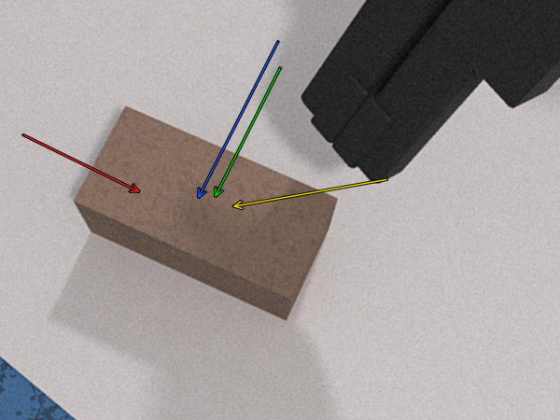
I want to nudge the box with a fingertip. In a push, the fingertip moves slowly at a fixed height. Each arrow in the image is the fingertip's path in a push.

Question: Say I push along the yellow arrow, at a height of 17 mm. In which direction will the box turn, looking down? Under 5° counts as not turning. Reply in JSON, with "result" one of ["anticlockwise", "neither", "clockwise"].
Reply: {"result": "clockwise"}
